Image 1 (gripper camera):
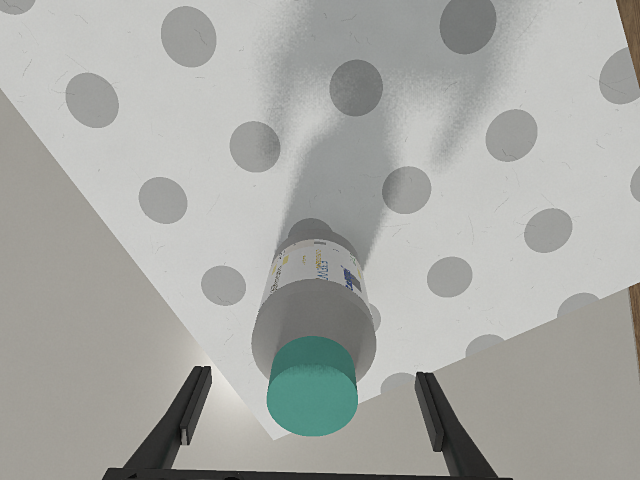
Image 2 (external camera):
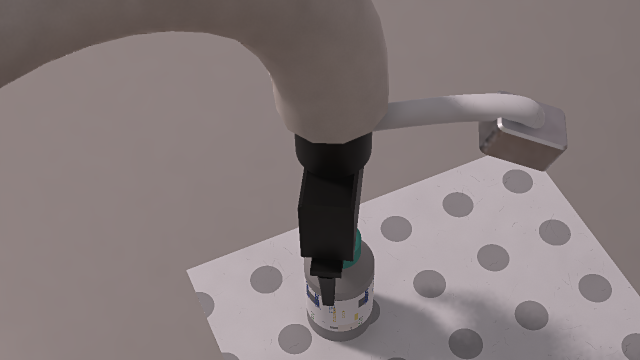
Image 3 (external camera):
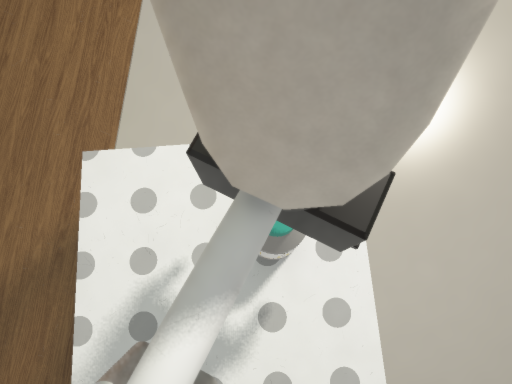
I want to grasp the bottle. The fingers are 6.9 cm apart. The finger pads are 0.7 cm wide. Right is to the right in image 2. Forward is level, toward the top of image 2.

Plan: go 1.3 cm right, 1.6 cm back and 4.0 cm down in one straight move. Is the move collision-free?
No
